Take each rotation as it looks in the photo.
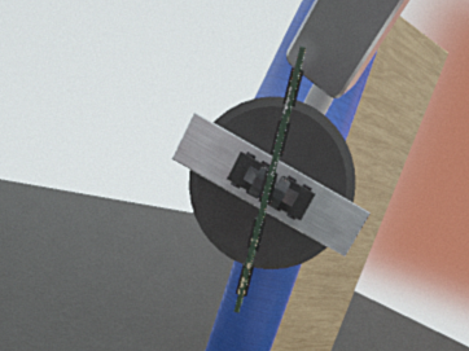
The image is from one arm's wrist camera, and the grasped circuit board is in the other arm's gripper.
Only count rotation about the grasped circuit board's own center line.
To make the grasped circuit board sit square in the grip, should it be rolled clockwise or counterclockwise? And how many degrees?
clockwise, 14 degrees
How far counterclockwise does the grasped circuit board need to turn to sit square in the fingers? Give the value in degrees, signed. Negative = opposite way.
-14
